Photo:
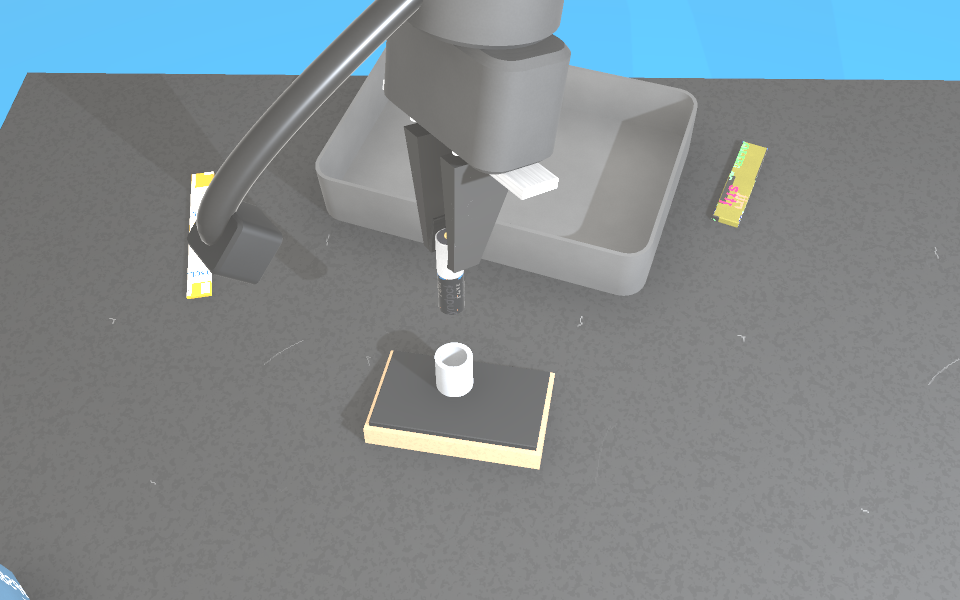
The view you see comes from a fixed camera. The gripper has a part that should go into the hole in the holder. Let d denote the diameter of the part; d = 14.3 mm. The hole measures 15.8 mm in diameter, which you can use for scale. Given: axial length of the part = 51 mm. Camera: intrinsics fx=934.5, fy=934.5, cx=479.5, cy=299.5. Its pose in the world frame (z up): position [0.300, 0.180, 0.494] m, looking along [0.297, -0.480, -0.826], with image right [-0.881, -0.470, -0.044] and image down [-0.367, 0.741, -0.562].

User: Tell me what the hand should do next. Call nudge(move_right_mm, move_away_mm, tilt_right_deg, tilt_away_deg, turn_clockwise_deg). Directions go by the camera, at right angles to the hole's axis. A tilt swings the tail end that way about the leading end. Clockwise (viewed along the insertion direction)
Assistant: nudge(0.0, 0.0, 0, 0, 0)
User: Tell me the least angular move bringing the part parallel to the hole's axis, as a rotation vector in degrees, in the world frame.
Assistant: [0, 0, 0]
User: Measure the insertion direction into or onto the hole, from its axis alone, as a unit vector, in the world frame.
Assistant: [-0.06, 0.19, -0.98]
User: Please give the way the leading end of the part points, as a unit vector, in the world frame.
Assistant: [-0.06, 0.19, -0.98]
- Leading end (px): (451, 306)
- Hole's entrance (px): (453, 356)
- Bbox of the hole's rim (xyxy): [440, 346, 467, 366]
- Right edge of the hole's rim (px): (467, 355)
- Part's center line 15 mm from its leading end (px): (451, 286)
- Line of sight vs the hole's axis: 42 degrees
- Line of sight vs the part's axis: 45 degrees
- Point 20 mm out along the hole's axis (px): (452, 332)
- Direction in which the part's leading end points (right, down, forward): [0.01, 0.71, 0.70]
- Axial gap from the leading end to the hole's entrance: 41.0 mm
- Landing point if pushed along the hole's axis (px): (453, 356)
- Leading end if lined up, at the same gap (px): (451, 306)
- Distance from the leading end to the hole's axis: 0.0 mm
